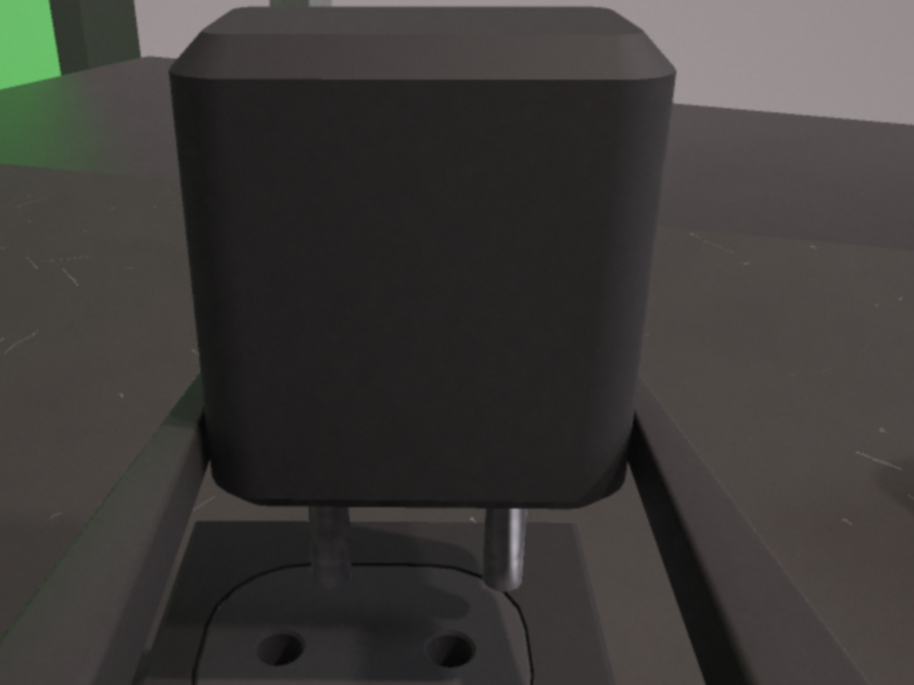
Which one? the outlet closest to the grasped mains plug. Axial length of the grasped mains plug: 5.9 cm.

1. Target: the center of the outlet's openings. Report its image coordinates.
(364, 647)

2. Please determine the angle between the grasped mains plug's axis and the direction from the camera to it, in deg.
50.6 degrees

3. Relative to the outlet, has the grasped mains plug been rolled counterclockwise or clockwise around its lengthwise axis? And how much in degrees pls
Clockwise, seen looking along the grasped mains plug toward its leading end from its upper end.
0.0 degrees

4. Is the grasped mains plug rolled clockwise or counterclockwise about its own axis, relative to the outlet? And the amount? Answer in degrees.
0.0 degrees

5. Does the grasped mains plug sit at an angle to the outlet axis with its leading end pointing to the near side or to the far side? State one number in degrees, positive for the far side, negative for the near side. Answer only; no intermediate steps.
-0.2

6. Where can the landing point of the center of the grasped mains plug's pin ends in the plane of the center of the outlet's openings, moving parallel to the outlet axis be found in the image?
(416, 624)

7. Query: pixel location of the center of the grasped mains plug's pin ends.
(416, 581)

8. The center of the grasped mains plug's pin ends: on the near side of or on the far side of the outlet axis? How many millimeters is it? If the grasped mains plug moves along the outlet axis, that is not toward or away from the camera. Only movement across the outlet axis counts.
Far side, 3.5 mm

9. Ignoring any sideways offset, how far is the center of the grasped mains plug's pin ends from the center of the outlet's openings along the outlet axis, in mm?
6.4 mm

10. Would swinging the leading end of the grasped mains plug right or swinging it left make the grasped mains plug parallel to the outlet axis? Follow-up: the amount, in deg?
Right, 0.3 degrees

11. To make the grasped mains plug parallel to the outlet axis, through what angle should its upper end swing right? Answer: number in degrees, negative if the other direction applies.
-0.3

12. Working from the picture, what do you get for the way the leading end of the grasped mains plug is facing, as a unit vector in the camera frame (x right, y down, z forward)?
[0.00, 0.89, 0.45]

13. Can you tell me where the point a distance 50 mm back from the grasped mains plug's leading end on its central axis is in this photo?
(420, 132)
